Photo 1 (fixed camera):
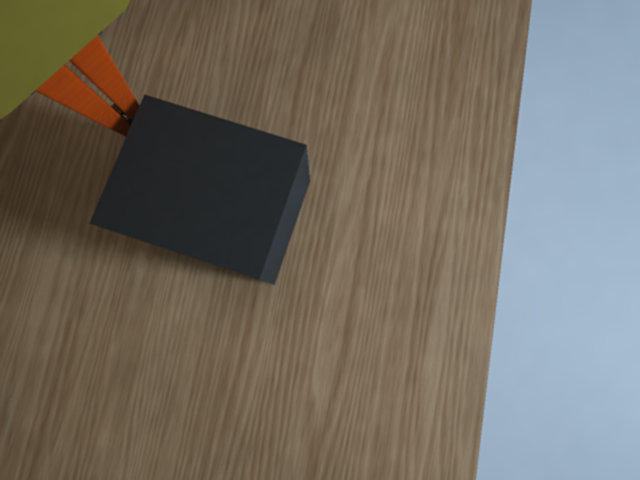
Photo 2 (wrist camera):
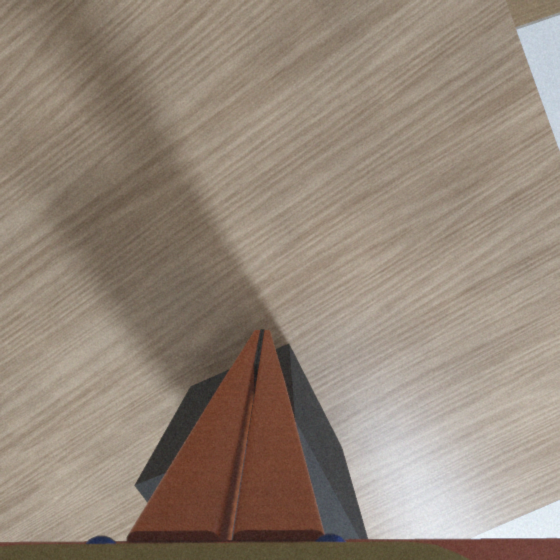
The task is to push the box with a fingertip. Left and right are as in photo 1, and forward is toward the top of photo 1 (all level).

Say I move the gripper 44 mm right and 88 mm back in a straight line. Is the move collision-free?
No.
